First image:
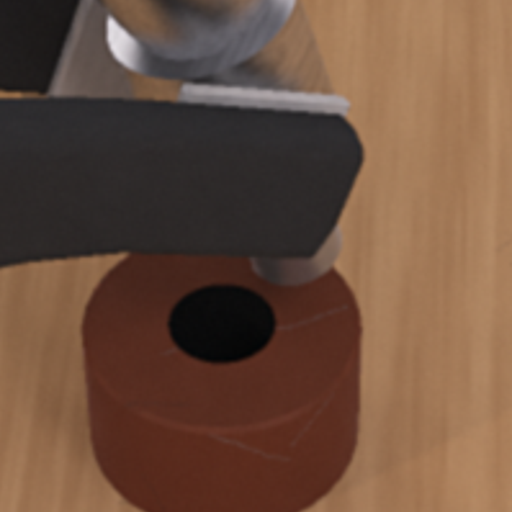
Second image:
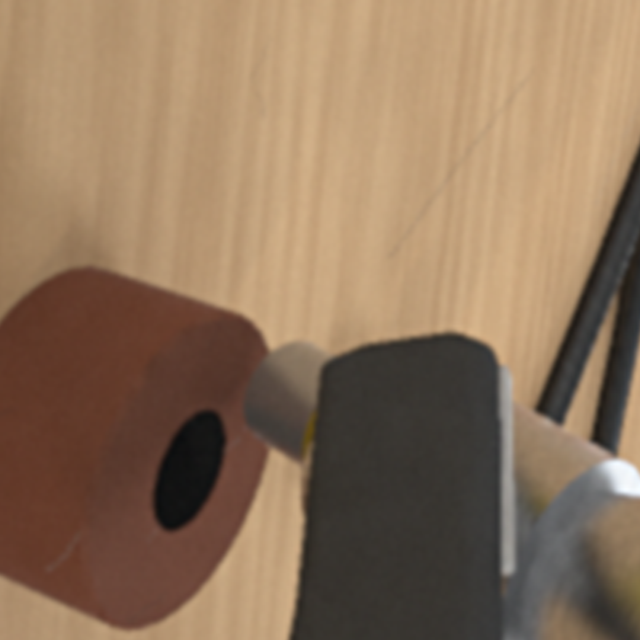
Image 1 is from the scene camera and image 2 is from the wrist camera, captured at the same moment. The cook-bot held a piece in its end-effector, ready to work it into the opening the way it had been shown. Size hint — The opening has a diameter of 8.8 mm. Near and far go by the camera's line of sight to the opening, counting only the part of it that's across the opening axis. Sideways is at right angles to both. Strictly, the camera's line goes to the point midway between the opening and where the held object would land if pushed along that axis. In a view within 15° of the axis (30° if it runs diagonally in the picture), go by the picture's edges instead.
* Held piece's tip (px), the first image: (297, 251)
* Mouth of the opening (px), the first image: (222, 323)
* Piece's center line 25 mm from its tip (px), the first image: (209, 30)
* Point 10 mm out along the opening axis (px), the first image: (219, 236)
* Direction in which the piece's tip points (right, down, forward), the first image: [0.23, 0.63, 0.74]
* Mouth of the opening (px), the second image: (190, 470)
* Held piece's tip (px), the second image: (282, 388)
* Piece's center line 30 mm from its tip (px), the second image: (611, 593)
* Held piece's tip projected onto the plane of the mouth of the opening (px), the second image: (243, 375)
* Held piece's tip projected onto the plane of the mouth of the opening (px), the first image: (297, 280)
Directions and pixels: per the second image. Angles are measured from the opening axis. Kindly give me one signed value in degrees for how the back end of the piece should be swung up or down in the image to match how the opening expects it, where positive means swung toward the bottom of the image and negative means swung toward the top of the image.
-10°
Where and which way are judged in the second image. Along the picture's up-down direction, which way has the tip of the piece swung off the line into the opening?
Upward
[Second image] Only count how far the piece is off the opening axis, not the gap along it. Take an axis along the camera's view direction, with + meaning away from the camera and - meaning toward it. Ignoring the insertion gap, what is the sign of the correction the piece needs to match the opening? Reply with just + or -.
-
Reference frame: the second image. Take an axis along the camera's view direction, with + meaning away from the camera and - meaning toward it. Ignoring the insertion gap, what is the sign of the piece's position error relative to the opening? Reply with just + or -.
+
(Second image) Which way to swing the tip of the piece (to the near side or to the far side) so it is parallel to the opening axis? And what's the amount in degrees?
Near side, 12 degrees
